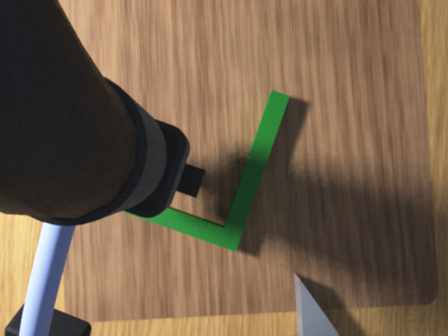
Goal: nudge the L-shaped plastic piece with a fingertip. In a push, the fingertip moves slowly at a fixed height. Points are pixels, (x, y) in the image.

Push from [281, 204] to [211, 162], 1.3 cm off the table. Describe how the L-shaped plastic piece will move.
It slides, and turns counterclockwise by about 15° (seen from above).
